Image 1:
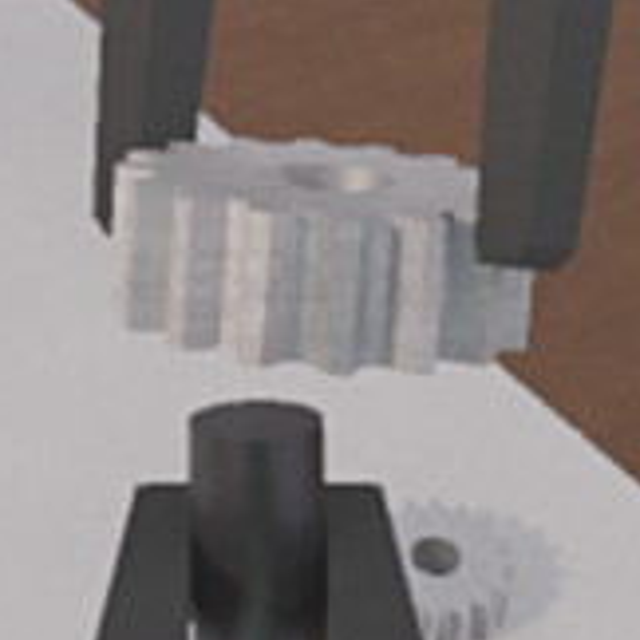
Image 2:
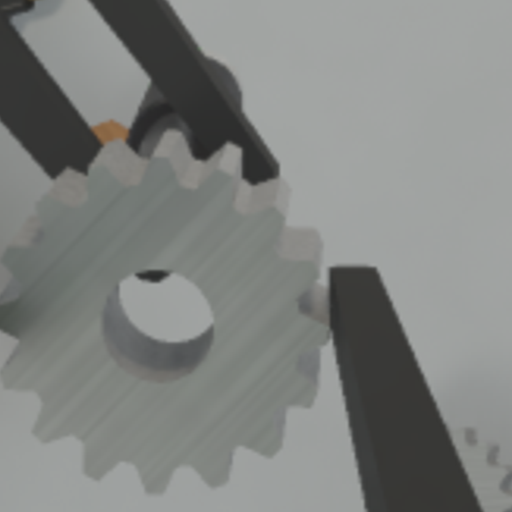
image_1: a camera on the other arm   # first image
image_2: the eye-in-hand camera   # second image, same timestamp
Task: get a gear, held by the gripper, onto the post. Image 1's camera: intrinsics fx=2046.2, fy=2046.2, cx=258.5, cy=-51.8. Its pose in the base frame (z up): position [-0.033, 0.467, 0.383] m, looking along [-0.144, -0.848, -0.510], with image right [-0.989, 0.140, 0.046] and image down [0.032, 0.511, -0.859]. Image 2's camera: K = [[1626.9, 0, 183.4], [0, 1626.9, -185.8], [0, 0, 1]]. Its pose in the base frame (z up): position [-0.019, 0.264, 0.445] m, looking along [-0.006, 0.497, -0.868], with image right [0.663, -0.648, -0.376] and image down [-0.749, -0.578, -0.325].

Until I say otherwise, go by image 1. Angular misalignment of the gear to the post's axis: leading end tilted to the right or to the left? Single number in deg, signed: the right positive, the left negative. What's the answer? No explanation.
-5
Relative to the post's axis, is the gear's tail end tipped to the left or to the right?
Right
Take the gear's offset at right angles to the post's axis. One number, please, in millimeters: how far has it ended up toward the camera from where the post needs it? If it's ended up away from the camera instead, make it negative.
-7 mm
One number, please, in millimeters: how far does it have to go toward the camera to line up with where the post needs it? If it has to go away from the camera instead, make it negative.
+7 mm
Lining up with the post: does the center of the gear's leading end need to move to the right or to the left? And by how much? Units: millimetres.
6 mm left
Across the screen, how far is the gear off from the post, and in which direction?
6 mm to the right
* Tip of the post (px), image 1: (255, 419)
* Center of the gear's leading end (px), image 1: (317, 316)
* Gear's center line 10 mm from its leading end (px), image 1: (325, 207)
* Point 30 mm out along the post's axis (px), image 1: (247, 77)
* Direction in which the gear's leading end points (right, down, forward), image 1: [-0.07, 0.99, 0.07]
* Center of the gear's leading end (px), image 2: (171, 289)
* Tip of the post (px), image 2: (172, 199)
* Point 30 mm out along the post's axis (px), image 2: (159, 259)
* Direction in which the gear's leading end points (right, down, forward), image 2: [0.11, -0.03, 0.99]
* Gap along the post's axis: 7 mm
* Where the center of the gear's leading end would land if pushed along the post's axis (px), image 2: (174, 274)
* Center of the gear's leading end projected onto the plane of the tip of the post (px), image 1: (318, 394)
